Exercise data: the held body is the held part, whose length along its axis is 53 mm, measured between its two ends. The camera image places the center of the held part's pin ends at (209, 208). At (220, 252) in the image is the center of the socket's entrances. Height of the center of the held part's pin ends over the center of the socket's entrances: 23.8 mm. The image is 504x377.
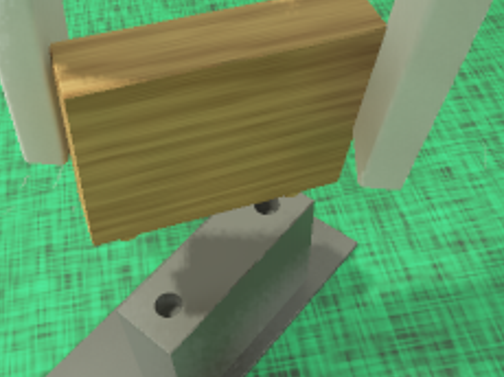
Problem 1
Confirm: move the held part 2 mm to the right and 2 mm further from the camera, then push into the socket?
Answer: No. Tilt the held part's upper end 6.4° to the left and 2.3° further from the camera, pivoting on its lower end. Roll it 29.7° anticlockwise, as seen from its upper end. Then make that move, and push it straight in.
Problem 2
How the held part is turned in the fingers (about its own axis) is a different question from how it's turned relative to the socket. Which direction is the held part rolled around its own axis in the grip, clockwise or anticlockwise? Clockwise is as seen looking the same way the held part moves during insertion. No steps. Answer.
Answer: Anticlockwise
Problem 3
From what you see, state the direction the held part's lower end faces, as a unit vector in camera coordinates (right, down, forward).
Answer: [-0.02, 0.58, 0.82]
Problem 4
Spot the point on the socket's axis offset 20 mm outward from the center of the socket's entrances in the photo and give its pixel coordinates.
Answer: (215, 209)
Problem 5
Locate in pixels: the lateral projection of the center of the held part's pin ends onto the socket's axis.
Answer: (214, 200)
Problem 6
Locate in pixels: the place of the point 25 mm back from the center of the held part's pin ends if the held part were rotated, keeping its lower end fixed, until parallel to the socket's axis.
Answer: (200, 138)
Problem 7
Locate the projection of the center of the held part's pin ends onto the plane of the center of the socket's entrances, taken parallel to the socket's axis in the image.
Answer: (215, 260)
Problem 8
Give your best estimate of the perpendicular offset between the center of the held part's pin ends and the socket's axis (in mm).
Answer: 3 mm
